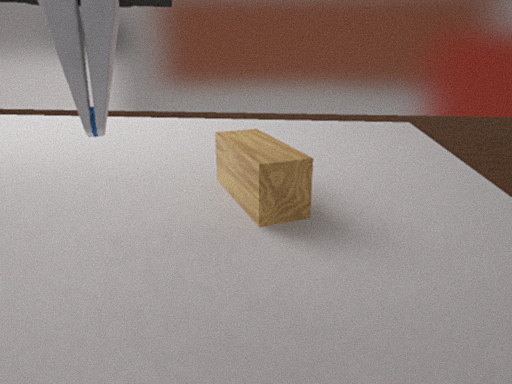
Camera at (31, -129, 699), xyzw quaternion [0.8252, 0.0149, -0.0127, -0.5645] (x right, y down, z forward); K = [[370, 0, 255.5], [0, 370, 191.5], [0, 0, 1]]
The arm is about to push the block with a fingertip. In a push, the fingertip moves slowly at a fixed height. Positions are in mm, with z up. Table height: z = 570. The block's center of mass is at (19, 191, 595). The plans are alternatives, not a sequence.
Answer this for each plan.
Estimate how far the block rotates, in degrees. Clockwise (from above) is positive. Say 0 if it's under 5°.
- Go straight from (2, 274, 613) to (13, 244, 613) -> 0
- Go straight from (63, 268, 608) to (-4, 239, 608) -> -21
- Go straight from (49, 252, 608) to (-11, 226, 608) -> -32
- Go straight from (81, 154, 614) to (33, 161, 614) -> 23
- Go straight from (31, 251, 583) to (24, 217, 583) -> -16
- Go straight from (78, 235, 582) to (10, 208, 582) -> -30
